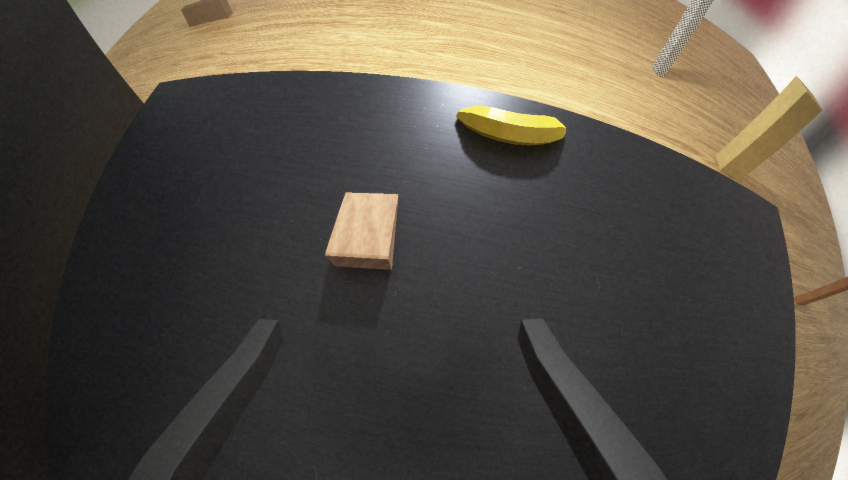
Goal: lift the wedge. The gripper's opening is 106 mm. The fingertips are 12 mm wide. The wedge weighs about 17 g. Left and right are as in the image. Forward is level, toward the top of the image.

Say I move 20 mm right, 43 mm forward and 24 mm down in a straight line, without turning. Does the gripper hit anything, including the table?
No
